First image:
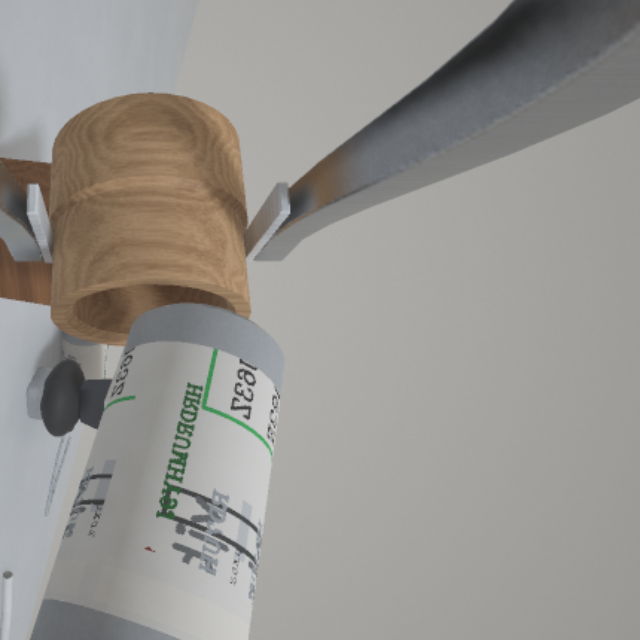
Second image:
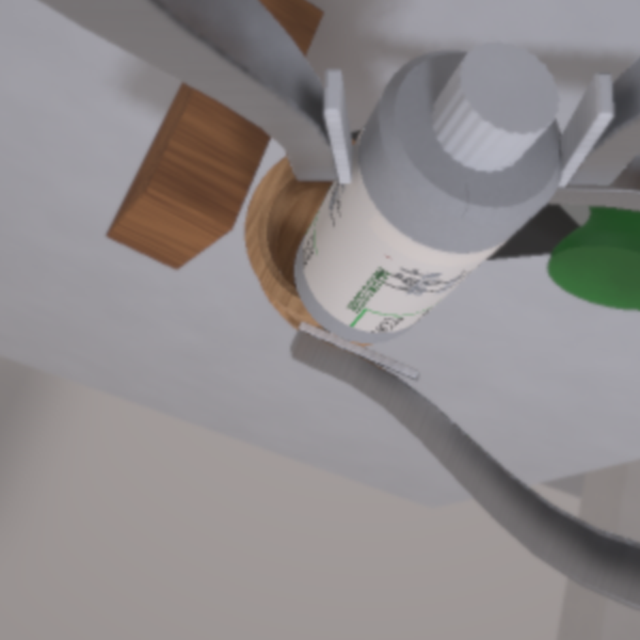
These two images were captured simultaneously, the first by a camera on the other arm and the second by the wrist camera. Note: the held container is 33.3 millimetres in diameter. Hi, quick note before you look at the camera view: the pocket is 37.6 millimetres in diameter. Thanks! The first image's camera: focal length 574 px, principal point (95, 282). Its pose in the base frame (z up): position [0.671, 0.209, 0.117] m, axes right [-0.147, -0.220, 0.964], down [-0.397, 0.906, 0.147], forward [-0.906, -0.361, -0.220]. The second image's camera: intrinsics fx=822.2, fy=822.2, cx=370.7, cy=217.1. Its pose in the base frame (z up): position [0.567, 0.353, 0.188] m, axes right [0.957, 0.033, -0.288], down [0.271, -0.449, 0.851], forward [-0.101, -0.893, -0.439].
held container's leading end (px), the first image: (206, 343)
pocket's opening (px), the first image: (149, 318)
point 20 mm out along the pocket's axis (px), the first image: (151, 399)
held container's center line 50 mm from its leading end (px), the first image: (149, 589)
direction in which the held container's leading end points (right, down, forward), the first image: [0.30, -0.77, 0.56]
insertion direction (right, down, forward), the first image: [0.01, -0.92, 0.40]
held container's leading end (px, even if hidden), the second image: (361, 278)
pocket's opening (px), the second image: (338, 227)
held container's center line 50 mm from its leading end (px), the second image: (433, 185)
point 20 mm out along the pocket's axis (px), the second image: (332, 206)
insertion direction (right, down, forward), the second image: [0.03, 0.26, 0.97]
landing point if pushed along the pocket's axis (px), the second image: (362, 286)
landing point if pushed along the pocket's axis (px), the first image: (203, 300)
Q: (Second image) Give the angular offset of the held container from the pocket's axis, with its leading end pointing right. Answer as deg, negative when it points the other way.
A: -18
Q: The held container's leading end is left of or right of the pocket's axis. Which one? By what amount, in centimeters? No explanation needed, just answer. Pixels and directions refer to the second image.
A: right, 0.6 cm
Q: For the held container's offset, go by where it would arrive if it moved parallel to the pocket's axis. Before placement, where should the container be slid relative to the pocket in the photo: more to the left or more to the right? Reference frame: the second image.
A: It should be slid more to the left.
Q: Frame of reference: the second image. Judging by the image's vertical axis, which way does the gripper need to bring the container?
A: Up
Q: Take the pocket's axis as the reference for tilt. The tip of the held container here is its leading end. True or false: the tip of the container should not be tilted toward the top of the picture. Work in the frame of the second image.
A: False
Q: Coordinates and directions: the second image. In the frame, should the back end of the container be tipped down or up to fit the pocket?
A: down
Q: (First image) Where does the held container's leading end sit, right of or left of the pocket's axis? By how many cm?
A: right, 1.3 cm
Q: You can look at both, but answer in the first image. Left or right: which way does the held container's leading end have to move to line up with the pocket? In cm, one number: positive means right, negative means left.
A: -1.3
